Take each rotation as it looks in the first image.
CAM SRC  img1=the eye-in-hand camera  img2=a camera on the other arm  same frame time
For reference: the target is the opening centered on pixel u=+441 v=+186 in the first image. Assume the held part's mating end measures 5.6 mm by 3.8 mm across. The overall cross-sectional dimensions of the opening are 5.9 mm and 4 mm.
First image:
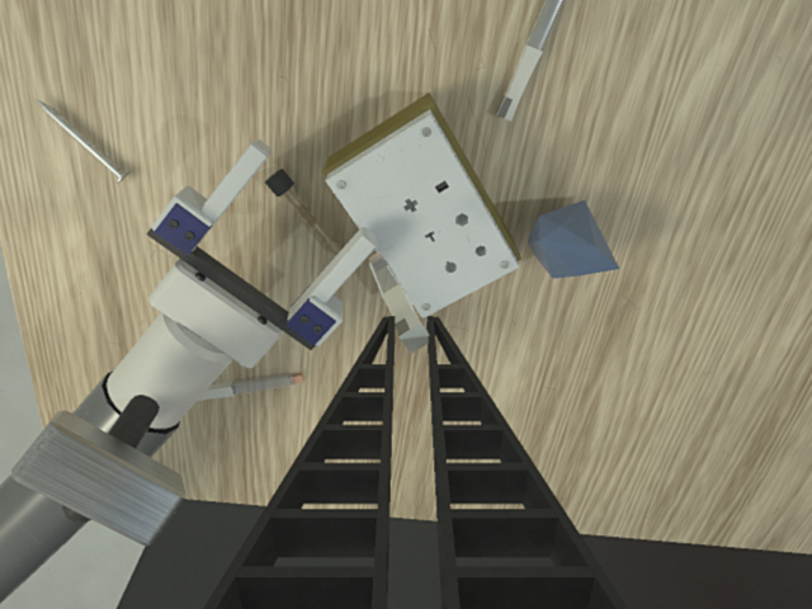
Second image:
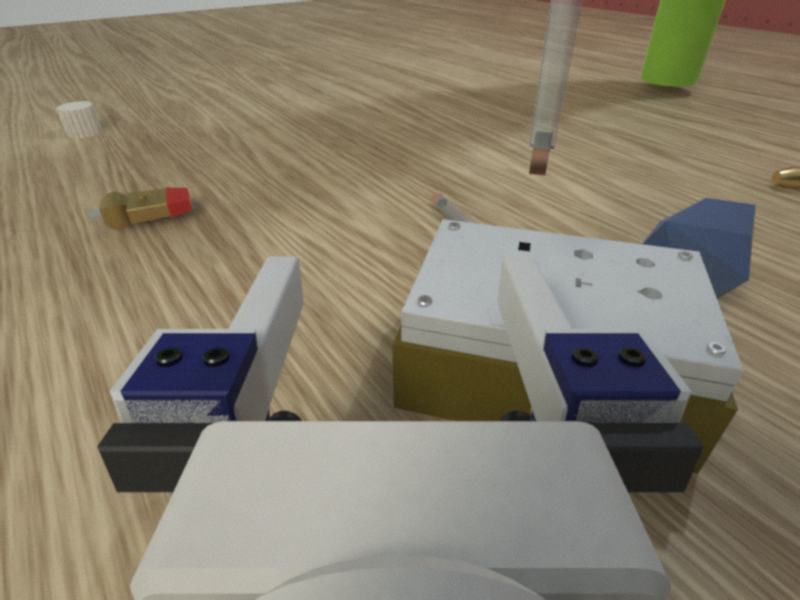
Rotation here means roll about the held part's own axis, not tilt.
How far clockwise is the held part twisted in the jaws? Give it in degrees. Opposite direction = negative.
-31

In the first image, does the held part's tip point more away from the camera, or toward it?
Away
